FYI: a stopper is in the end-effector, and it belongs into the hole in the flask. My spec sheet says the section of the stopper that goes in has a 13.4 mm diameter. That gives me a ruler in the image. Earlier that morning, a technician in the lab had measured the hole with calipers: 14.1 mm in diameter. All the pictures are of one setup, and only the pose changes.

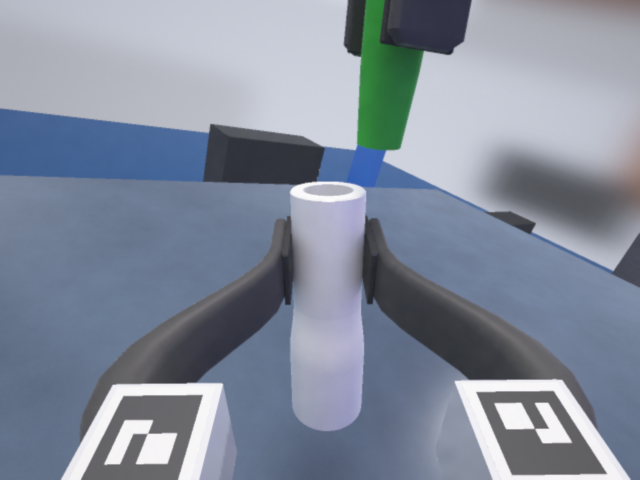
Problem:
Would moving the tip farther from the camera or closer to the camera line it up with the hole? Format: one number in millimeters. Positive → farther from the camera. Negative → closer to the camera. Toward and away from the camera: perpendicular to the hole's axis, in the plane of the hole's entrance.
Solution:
5.0

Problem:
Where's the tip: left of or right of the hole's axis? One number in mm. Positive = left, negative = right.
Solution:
-12.7
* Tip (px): (378, 145)
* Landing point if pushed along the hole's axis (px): (375, 195)

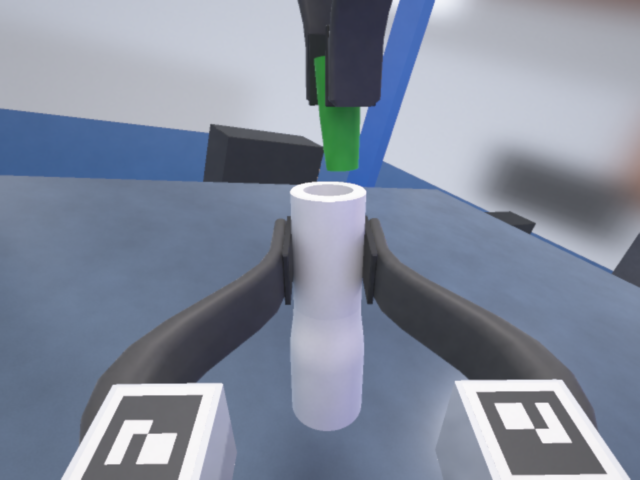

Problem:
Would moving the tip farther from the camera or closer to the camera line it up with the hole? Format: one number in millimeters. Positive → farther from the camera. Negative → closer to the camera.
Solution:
-26.6

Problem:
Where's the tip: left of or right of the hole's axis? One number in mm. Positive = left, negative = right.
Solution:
-4.2
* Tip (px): (342, 168)
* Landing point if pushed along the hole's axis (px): (342, 171)

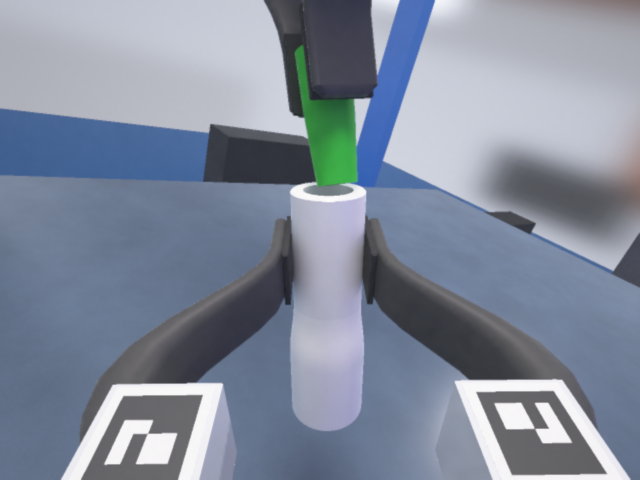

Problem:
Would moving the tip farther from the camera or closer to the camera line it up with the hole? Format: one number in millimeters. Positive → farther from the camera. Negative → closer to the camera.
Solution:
1.6

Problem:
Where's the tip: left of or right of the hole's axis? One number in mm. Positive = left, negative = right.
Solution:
-2.5
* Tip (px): (337, 184)
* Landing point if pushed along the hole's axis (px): (337, 191)

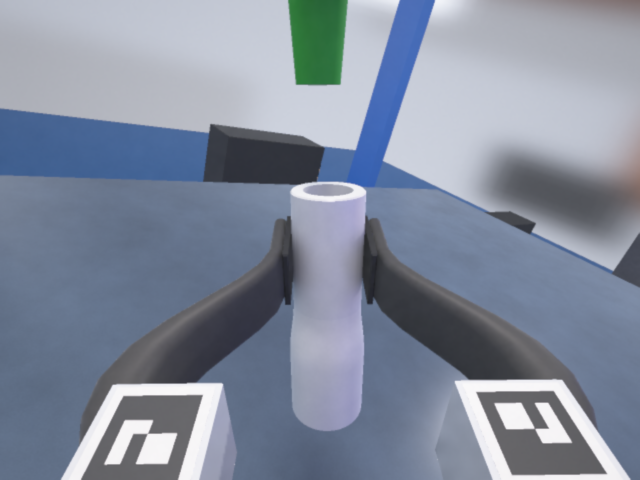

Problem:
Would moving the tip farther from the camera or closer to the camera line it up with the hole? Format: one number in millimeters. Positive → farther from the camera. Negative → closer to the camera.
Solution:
2.7

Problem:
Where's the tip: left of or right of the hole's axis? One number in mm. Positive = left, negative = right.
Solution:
2.6
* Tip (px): (318, 84)
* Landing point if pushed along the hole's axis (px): (318, 192)

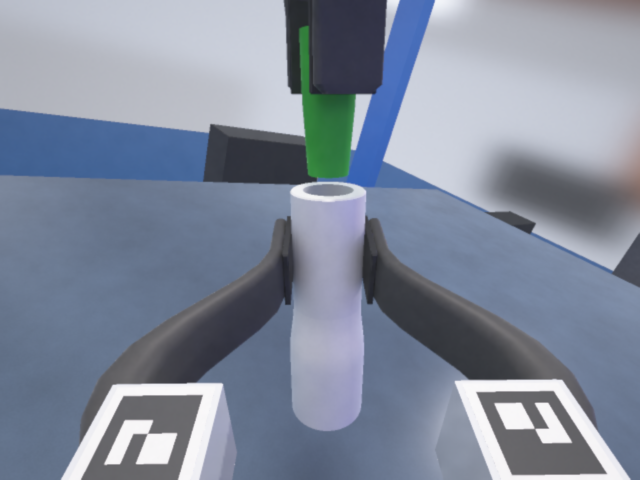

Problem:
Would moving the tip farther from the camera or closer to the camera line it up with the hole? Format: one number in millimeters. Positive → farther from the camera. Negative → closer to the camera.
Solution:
0.0

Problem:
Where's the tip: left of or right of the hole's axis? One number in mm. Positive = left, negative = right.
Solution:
0.0
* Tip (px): (328, 174)
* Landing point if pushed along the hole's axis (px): (328, 189)

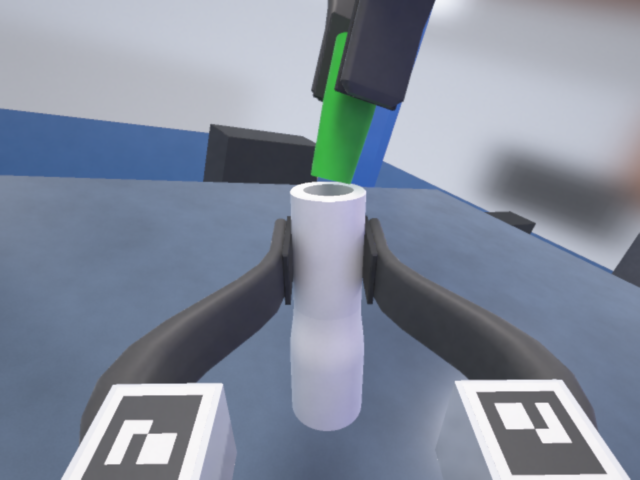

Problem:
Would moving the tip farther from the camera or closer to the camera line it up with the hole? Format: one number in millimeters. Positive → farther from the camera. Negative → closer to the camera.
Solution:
1.9

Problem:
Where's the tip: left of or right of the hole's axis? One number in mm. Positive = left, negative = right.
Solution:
-0.7
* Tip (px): (330, 179)
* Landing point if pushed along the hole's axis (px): (330, 191)
